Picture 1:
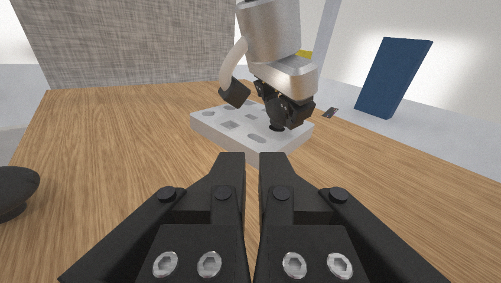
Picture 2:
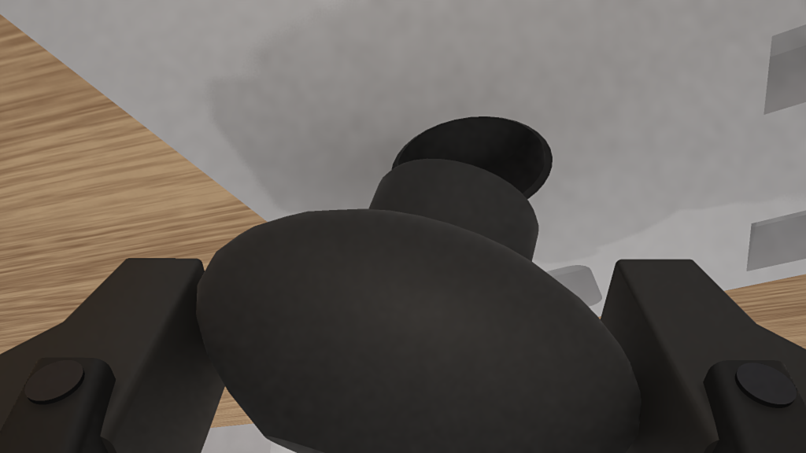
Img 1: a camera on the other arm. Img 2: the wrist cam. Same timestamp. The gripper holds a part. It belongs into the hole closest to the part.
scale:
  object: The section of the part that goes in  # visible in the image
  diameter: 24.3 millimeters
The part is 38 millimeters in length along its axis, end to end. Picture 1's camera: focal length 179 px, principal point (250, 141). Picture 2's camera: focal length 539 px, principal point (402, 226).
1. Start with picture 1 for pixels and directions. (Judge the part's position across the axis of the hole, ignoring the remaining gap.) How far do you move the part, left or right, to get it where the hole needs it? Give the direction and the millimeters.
1.8 mm right
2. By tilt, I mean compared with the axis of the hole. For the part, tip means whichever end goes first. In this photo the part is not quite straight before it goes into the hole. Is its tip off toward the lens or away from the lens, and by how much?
Away from the lens, 14°
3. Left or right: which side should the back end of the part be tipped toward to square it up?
Left
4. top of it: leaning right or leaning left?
right
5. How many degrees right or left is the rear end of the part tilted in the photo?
15° right.
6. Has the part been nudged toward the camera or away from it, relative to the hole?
Toward it
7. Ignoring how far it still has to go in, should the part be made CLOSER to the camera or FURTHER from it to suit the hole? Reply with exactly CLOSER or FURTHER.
FURTHER
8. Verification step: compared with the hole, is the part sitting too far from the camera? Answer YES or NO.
NO
